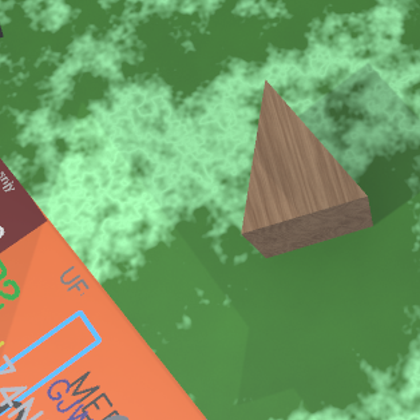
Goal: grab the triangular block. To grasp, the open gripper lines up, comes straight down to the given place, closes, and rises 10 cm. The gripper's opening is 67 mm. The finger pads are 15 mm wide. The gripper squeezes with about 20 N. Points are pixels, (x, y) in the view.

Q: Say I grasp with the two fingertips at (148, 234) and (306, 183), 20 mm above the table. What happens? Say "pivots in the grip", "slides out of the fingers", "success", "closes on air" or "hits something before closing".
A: hits something before closing
